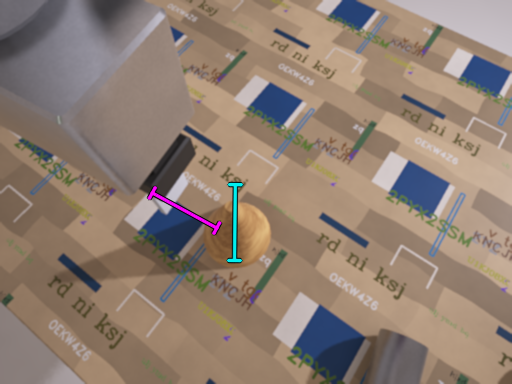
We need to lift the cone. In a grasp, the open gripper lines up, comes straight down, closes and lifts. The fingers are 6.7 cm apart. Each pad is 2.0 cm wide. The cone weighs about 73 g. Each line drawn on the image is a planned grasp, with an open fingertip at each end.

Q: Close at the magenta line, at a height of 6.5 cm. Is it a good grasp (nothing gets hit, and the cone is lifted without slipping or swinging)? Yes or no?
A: No
